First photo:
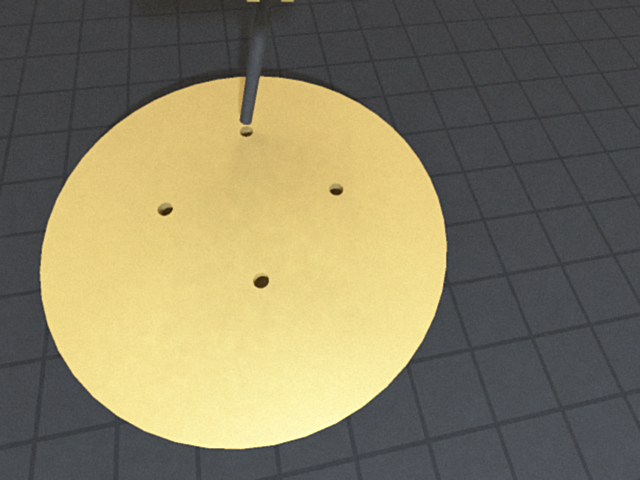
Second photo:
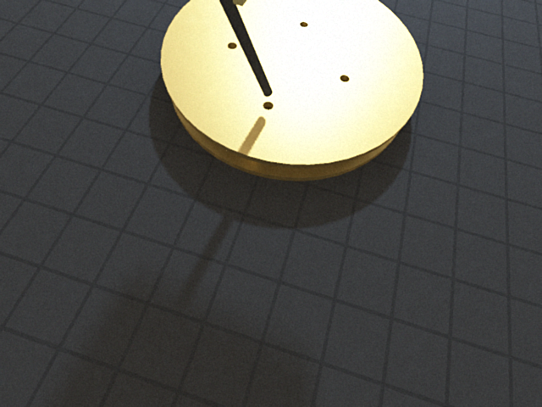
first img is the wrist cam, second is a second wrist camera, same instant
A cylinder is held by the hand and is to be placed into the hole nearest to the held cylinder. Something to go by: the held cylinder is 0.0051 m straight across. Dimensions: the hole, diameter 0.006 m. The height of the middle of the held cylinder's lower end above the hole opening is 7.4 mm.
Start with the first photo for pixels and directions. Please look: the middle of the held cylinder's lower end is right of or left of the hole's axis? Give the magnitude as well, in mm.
1 mm right
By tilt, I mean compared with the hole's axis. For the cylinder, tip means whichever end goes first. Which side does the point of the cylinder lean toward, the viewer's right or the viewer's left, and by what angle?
The viewer's left, 18°
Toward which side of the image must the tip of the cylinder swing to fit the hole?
Right
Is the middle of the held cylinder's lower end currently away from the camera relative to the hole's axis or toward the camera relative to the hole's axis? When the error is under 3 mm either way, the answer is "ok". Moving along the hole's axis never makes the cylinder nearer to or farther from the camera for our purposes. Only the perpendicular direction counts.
ok
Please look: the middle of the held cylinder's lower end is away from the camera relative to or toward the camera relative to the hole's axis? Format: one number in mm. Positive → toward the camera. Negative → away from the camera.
1
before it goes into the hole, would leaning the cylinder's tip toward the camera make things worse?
yes
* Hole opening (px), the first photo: (246, 131)
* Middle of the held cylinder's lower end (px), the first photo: (245, 121)
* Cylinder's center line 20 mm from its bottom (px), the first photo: (252, 78)
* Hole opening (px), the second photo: (268, 105)
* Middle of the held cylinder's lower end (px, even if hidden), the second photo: (268, 93)
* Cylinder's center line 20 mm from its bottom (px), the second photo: (255, 64)
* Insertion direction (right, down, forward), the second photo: [-0.05, 0.38, 0.92]
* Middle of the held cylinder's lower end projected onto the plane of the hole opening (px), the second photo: (267, 103)
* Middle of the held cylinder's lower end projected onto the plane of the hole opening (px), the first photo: (248, 133)
